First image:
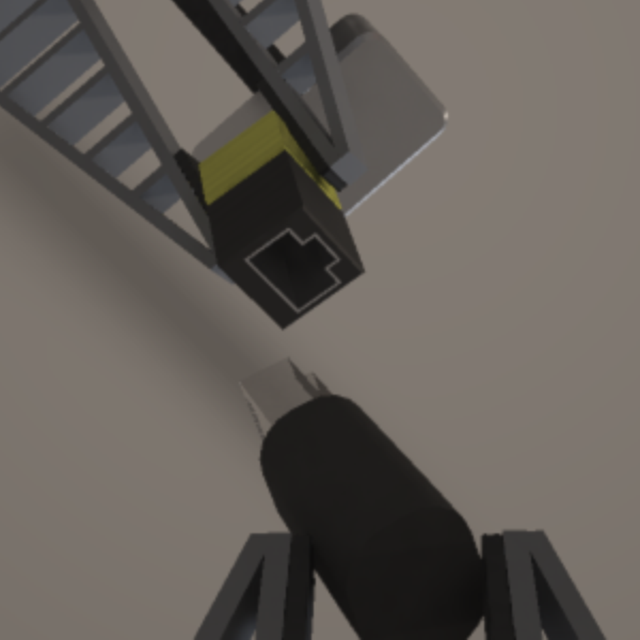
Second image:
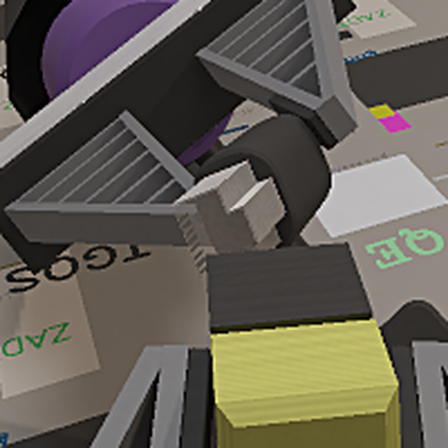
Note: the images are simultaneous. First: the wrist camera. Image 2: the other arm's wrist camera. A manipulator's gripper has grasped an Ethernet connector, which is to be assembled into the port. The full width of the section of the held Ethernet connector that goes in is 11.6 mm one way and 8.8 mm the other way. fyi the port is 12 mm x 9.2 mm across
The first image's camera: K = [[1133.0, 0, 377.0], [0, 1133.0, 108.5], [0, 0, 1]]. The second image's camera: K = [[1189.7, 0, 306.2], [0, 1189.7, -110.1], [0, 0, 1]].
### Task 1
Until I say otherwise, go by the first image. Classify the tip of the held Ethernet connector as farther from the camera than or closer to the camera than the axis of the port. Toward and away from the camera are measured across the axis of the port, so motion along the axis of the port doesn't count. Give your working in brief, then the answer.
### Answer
Tip at (278, 407), port at (293, 271)
Gap along the axis ≈ 23.5 mm
Pushed straight in, it lands at (252, 293)
Its miss has a component of 10.8 px farther from the camera
Scale that way ≈ 5.67 px/mm
Offset = 10.8 / 5.67 = 1.9 mm
=> Farther
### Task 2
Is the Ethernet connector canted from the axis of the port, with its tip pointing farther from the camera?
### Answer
Yes
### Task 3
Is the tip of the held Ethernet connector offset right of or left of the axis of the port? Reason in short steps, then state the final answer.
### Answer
Tip at (278, 407), port at (293, 271)
Gap along the axis ≈ 23.5 mm
Pushed straight in, it lands at (252, 293)
Its miss has a component of 44.9 px left
Scale that way ≈ 7.14 px/mm
Offset = 44.9 / 7.14 = 6.3 mm
=> Left
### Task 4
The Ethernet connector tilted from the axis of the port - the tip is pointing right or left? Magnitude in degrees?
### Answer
13 deg left
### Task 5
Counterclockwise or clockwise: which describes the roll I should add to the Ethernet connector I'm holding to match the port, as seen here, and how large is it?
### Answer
Counterclockwise, 21°.
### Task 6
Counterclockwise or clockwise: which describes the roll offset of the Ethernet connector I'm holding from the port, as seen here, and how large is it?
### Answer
Clockwise, 21°.
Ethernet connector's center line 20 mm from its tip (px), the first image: (336, 483)
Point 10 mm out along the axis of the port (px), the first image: (305, 314)
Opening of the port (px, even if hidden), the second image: (280, 317)
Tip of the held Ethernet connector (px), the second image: (211, 239)
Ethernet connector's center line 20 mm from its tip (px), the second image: (252, 198)
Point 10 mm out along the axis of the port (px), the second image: (272, 275)
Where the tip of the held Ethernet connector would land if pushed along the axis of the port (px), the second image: (219, 331)
